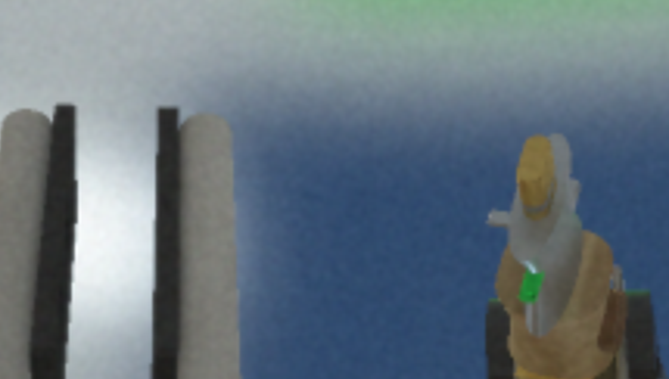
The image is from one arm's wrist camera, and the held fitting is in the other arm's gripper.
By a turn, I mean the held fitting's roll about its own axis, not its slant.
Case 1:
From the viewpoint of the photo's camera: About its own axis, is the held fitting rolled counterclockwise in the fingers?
no
